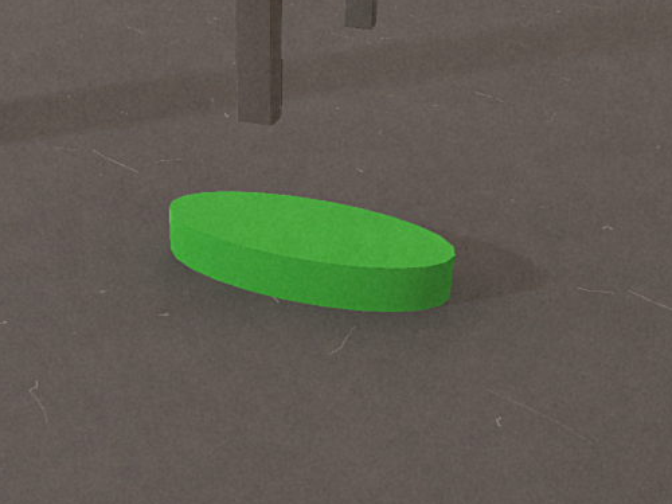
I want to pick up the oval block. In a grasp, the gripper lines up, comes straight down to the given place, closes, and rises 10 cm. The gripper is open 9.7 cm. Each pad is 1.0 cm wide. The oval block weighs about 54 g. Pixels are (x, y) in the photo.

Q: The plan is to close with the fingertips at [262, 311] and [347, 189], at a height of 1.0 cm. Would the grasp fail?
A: No
